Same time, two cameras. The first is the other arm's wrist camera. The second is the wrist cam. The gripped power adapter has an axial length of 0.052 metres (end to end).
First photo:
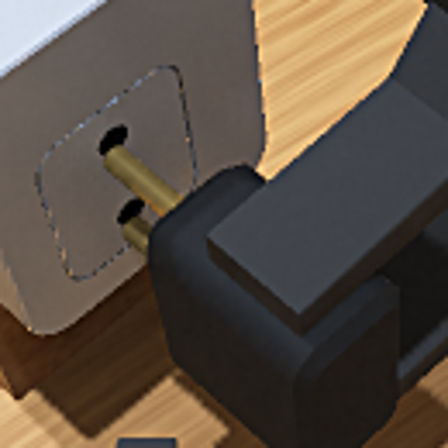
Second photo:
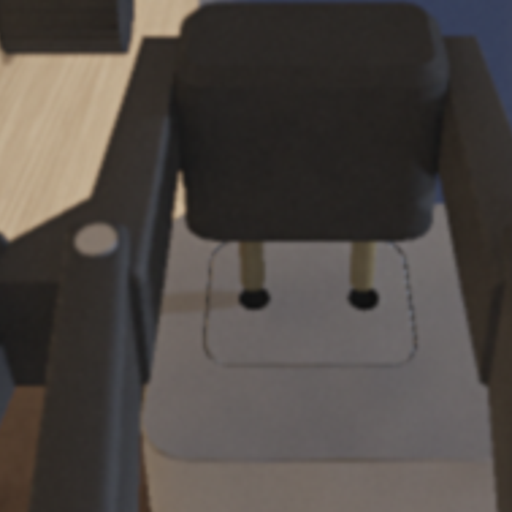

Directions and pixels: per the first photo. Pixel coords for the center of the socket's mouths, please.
(122, 177)
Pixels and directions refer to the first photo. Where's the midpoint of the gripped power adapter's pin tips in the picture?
(121, 192)
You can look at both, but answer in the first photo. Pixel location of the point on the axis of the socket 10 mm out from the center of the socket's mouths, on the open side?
(165, 214)
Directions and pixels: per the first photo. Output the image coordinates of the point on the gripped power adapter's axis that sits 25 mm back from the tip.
(231, 286)
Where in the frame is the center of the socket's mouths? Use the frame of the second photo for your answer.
(309, 298)
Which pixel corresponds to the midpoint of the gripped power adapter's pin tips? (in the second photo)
(307, 282)
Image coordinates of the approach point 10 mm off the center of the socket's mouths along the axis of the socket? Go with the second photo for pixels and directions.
(309, 256)
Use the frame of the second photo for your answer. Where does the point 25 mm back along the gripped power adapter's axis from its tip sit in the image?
(308, 173)
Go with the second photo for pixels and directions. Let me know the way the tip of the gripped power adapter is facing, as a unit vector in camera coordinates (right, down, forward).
[0.00, 0.85, 0.53]
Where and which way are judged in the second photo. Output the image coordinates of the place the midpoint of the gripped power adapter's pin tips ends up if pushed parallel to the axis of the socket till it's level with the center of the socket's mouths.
(306, 289)
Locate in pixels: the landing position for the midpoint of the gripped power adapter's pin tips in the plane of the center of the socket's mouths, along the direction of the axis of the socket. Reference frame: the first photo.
(114, 185)
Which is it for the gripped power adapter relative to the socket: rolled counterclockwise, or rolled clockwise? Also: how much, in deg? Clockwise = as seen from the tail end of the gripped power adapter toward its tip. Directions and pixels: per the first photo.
0 degrees
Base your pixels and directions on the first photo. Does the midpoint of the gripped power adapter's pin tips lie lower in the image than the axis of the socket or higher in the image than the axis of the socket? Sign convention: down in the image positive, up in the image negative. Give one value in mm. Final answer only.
1.8
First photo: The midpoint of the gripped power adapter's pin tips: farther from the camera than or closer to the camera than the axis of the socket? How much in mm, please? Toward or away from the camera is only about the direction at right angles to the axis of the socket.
0.3 mm closer
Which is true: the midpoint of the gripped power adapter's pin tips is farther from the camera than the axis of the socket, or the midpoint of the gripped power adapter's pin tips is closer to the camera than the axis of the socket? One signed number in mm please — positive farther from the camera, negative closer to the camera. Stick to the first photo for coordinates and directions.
-0.3
